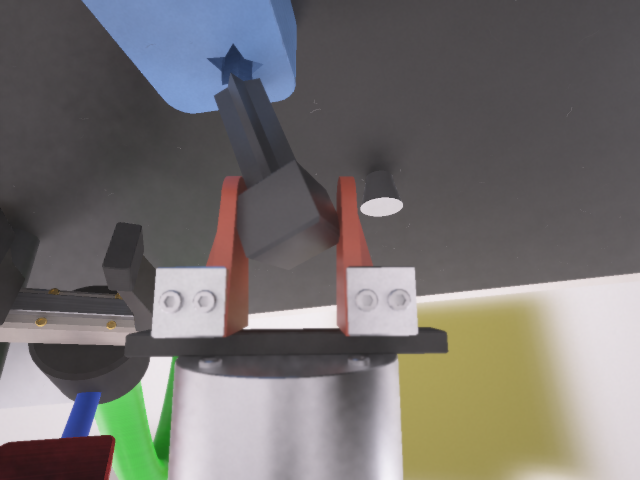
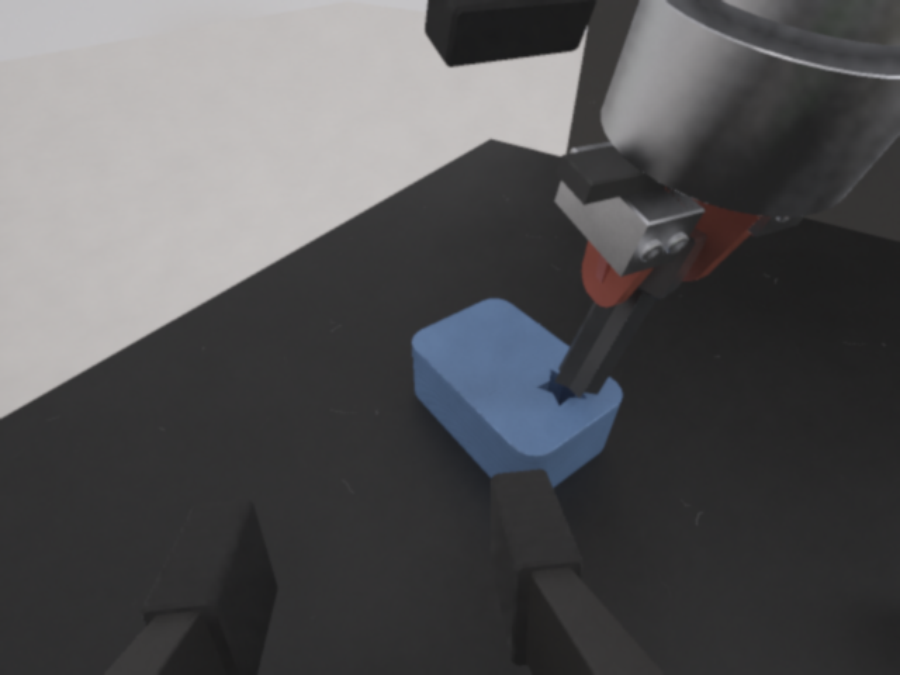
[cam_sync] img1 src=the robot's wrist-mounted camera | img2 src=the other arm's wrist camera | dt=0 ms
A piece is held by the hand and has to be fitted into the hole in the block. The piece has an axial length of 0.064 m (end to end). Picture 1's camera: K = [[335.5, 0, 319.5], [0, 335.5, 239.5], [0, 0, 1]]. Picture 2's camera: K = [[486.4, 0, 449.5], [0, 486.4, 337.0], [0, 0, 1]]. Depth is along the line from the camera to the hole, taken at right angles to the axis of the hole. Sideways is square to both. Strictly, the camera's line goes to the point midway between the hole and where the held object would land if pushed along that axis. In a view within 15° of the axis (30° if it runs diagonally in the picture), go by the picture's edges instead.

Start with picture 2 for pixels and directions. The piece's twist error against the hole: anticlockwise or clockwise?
The twist error is anticlockwise.
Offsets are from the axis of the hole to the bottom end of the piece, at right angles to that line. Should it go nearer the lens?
No
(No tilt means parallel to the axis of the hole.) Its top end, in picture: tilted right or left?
right
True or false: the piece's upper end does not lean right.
false
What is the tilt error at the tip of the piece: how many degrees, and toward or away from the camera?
17° toward the camera
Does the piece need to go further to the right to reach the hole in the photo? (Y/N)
N
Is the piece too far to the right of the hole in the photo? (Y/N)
Y
